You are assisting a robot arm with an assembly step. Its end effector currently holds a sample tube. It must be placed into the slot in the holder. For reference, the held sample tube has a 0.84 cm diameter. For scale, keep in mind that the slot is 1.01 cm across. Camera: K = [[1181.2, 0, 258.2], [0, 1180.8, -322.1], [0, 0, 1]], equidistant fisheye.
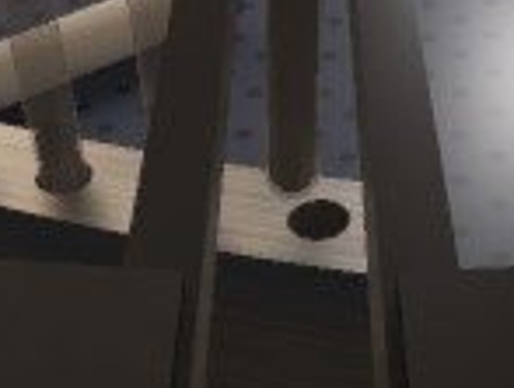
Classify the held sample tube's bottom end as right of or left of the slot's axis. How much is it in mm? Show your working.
Tip at (291, 192), slot at (318, 219)
Gap along the axis ≈ 6.4 mm
Pushed straight in, it lands at (294, 222)
Its miss has a component of 24.3 px left
Scale that way ≈ 6.35 px/mm
Offset = 24.3 / 6.35 = 3.8 mm
So: 3.8 mm left
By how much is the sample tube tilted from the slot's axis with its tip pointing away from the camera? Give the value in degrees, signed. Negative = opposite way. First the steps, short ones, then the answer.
If it were straight, the sample tube would be seen about 50° from end-on
It's seen about 50° from end-on
Its rear end leans 50 - 50 = 0°
So: 0
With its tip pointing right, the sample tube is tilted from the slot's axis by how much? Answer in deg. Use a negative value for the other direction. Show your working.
Tip at (291, 192)
30 mm back along its center line: (293, 32)
If it were straight, that would be at (276, 34)
The difference has a component of 16.7 px right
At about 7.02 px/mm, that's 16.7 / 7.02 = 2.4 mm
Its rear end leans asin(2.4 / 30) = 5° that way, so its tip points left
So: -5
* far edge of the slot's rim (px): (316, 199)
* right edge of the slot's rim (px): (350, 216)
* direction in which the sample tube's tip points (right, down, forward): [0.01, 0.97, 0.25]
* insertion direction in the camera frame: [0.09, 0.96, 0.26]
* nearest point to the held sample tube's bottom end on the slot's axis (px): (316, 189)
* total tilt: 5 degrees
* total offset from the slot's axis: 3.8 mm
